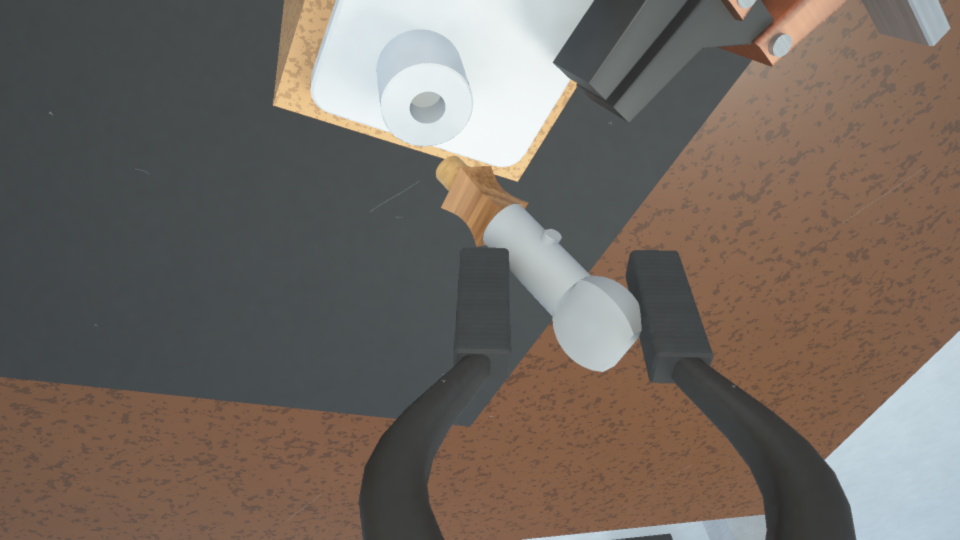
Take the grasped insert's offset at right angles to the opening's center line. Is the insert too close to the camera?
No.
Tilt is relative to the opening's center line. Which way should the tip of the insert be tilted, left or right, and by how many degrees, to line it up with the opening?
Right, 26 degrees
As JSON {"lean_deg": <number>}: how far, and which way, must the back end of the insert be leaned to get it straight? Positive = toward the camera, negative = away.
{"lean_deg": 16}
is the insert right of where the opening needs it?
yes
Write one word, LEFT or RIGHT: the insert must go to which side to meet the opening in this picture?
LEFT
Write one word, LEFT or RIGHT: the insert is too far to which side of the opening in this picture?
RIGHT
